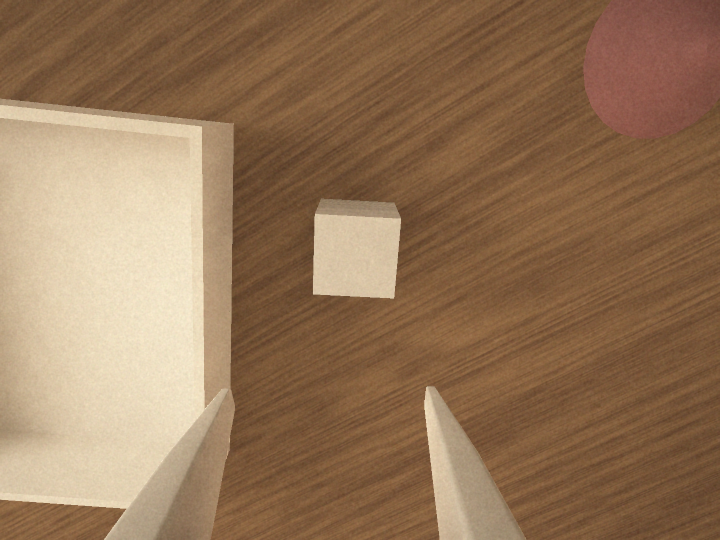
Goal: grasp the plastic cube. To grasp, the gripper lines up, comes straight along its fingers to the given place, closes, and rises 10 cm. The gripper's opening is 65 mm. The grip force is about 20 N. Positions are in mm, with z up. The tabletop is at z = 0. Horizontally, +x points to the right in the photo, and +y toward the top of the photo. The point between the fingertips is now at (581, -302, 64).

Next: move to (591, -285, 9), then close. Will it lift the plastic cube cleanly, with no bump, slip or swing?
No
